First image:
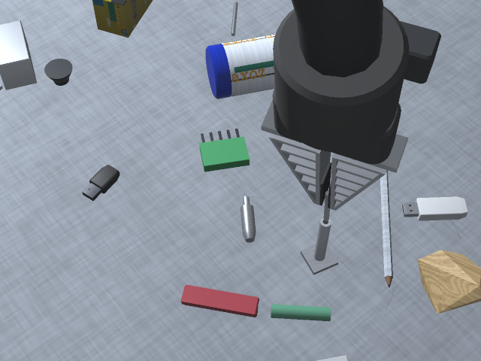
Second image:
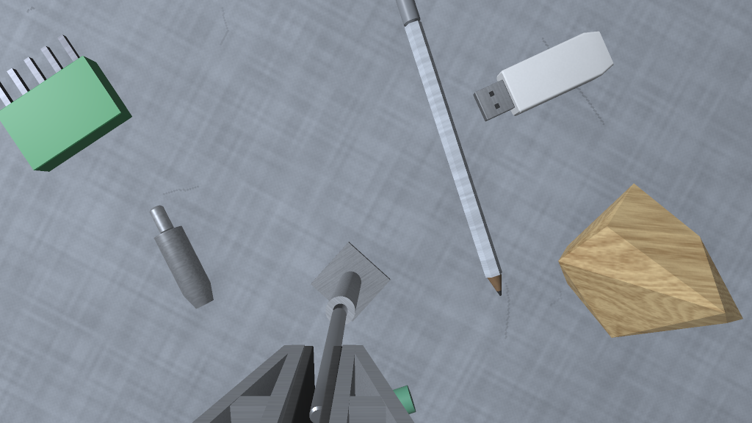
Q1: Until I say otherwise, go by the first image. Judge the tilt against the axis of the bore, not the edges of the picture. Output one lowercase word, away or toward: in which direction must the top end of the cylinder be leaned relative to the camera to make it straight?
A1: away
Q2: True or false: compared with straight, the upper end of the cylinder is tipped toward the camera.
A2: True
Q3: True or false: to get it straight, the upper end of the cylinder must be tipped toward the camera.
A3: False
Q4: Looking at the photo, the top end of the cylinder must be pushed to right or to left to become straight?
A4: right
